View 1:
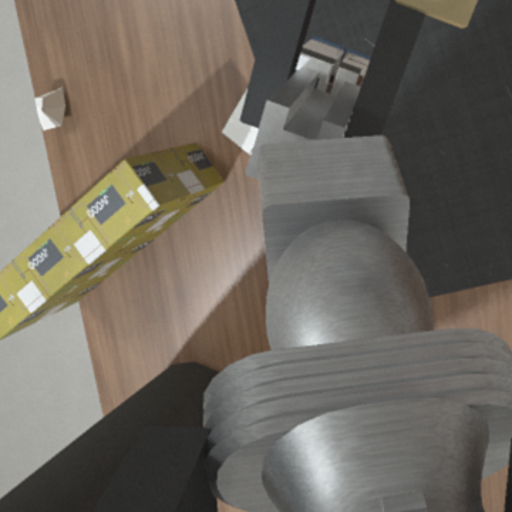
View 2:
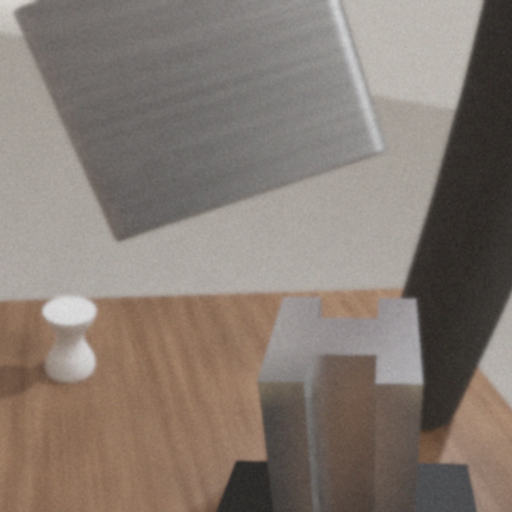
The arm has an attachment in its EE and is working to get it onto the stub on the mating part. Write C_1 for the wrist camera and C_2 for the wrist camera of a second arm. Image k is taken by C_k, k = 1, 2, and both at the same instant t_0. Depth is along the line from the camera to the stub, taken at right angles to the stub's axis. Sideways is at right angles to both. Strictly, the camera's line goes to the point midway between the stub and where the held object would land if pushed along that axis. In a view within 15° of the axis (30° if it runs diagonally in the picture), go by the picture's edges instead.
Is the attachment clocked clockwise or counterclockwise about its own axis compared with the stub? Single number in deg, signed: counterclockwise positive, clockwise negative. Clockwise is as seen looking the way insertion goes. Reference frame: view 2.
19
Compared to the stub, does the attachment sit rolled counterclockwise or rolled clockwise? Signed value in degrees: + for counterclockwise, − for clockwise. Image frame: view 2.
19
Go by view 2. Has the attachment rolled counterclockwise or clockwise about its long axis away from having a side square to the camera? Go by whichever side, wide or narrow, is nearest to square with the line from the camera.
counterclockwise
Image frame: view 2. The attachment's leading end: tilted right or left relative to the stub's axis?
right
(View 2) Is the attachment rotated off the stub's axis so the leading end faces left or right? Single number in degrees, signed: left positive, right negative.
-16
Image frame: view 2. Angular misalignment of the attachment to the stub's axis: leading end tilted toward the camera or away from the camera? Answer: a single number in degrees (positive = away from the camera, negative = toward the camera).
-18
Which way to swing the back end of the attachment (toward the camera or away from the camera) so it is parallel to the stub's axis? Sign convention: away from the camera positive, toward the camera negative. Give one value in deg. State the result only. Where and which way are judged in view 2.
-18
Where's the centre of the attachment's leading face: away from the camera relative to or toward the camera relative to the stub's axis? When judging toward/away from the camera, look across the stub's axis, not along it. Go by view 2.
away
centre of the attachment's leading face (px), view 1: [325, 191]
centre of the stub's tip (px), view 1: [294, 151]
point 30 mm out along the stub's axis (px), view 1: [270, 190]
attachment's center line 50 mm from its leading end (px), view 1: [362, 379]
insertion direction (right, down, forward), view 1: [0.03, -0.35, 0.93]
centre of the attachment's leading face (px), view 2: [253, 193]
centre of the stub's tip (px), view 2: [345, 335]
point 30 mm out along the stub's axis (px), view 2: [339, 104]
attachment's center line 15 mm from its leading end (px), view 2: [203, 62]
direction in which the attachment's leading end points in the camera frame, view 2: [0.30, 0.92, 0.25]
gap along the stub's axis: 20 mm
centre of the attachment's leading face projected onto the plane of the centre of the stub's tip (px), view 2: [268, 334]
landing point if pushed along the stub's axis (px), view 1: [334, 166]
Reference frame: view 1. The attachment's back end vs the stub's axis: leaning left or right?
right
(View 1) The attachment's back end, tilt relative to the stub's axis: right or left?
right
